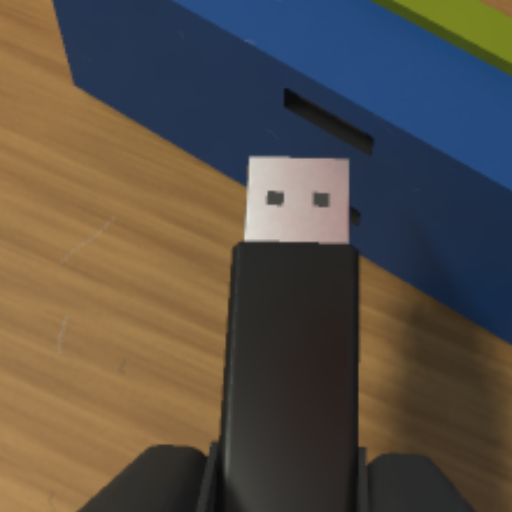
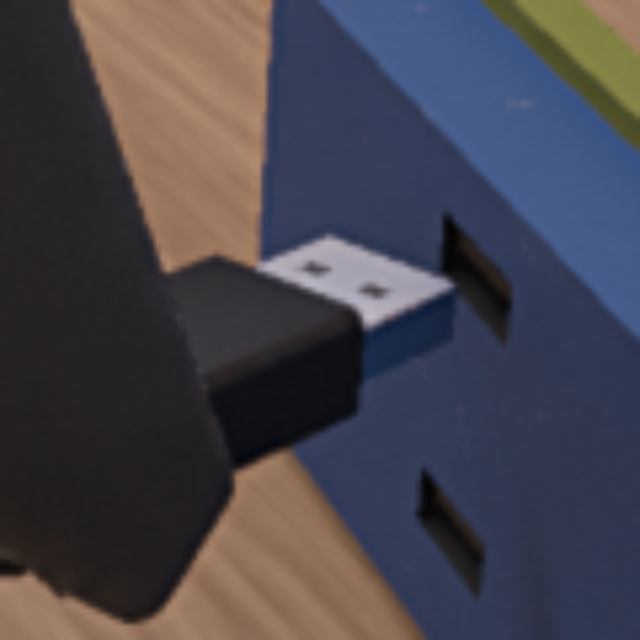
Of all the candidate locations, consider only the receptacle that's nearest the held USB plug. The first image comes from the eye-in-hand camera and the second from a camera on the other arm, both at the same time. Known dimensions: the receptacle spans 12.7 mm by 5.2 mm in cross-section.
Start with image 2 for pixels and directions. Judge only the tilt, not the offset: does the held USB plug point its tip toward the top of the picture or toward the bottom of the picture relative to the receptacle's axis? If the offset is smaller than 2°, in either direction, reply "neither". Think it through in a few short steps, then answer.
Tip at (390, 288)
10 mm back along its center line: (304, 325)
If it were straight, that would be at (261, 303)
The difference has a component of 27.0 px toward the bottom of the picture
At about 14.26 px/mm, that's 27.0 / 14.26 = 1.9 mm
Its tail end leans asin(1.9 / 10) = 11° that way, so its tip points toward the top of the picture
So: up
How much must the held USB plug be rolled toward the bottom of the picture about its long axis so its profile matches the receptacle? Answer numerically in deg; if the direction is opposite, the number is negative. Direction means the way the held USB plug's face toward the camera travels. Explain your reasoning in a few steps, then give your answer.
Across its tip, its midline runs from (388, 316) to (393, 259)
Matched to the receptacle, that would run from (386, 316) to (394, 260)
So it's rolled about 3° toward the top of the picture
So: +3
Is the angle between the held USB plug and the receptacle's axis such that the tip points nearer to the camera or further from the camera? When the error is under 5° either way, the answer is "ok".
further
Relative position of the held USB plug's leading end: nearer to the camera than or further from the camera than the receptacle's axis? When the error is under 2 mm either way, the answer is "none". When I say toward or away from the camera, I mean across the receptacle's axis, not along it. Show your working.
Image 2: tip at (390, 288), receptacle at (475, 278)
Image 1: tip at (299, 165), receptacle at (327, 122)
Let g be the gap along the axis, d the offset away from image 2's camera, and s the offset downward in image 2
s ≈ 0.0 mm
In image 2 it looks 6.2 mm out along the axis: 0.92 g + 0.39 d = 6.2
In image 1 it looks 0.3 mm across the axis (right is positive): -0.74 d + 0.67 s = 0.3
Solving: g = 6.9 mm, d = -0.4 mm
So: none
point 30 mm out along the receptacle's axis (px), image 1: (187, 320)
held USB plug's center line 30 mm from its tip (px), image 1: (290, 410)
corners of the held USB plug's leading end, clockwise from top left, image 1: (248, 154), (350, 157), (349, 175), (250, 173)
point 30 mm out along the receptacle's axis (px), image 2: (82, 324)
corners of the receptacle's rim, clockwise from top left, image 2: (444, 208), (513, 285), (506, 349), (438, 271)
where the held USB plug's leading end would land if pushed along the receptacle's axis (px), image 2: (476, 278)
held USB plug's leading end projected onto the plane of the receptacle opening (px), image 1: (330, 122)
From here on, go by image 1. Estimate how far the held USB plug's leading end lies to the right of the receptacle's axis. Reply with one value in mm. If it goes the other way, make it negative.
+0.3
